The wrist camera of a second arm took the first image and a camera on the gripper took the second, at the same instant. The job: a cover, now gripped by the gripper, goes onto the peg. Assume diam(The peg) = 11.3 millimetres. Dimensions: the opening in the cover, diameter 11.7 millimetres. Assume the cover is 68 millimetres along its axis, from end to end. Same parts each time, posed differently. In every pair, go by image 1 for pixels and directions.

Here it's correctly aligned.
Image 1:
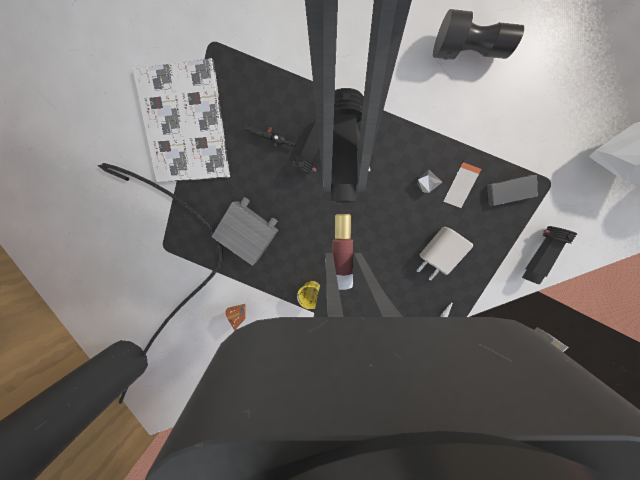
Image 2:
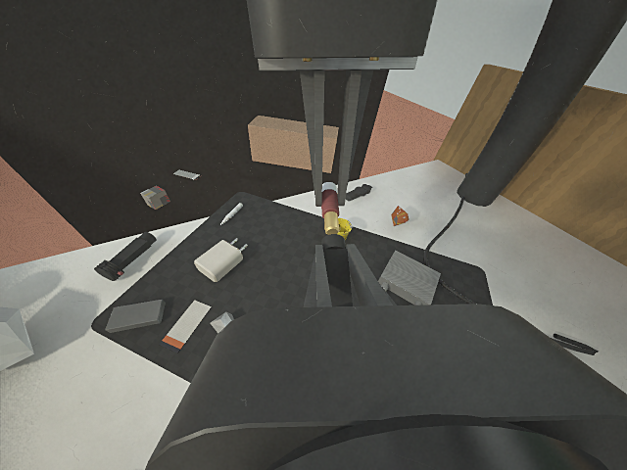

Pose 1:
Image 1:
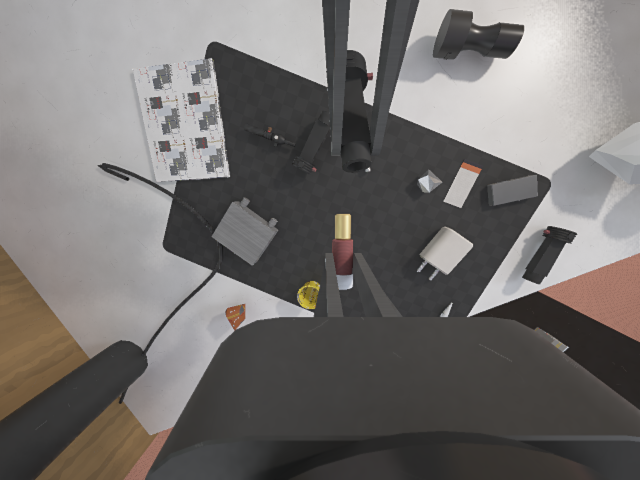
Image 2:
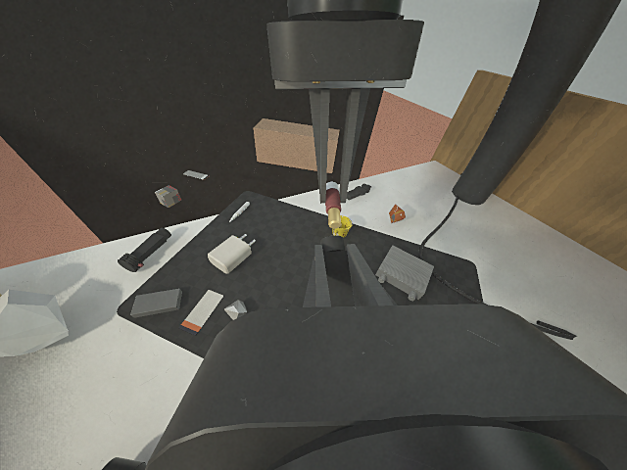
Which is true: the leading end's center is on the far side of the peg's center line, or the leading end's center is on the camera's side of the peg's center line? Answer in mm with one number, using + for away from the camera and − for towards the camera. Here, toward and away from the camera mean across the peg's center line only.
-17
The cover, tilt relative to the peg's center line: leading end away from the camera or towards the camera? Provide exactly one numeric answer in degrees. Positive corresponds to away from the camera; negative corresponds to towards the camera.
-14
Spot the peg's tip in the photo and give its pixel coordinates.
(342, 213)

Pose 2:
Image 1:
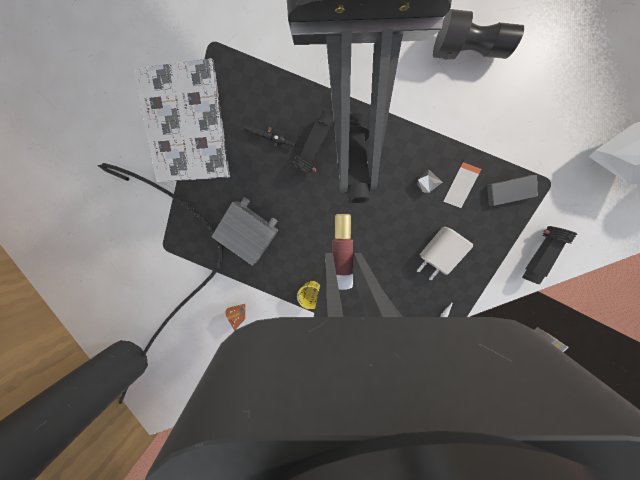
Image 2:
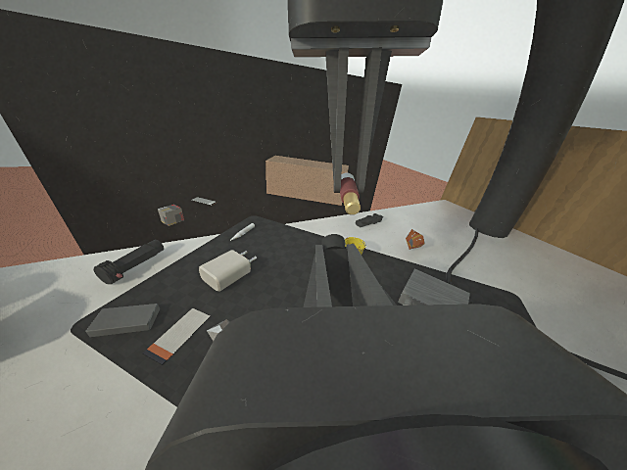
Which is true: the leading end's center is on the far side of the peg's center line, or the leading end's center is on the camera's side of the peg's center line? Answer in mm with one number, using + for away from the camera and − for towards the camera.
+23
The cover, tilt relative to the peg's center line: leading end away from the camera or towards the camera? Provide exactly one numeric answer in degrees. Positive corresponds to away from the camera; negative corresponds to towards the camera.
-15
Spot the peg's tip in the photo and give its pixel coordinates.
(342, 213)
